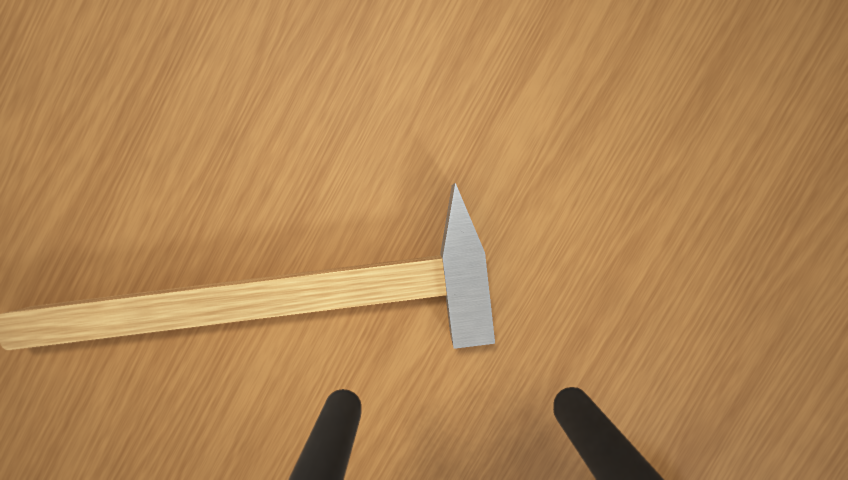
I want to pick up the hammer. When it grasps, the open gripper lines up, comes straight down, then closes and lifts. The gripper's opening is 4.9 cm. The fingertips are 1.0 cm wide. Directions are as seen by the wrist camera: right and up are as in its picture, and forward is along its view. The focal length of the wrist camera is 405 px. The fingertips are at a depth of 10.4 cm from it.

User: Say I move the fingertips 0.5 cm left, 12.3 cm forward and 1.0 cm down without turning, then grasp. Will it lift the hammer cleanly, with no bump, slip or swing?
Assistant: No.

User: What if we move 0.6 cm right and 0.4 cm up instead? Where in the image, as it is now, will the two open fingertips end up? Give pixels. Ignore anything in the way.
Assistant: [385, 392] and [576, 390]

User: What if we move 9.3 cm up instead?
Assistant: [361, 41] and [553, 42]

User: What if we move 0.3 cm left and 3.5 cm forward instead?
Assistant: [369, 365] and [512, 364]

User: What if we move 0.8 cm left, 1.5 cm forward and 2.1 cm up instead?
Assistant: [343, 313] and [510, 312]

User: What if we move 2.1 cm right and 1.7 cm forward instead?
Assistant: [442, 384] and [606, 383]

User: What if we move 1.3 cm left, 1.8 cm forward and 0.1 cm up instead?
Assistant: [328, 379] and [491, 378]

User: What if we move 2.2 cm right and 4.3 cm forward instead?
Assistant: [441, 359] and [577, 357]
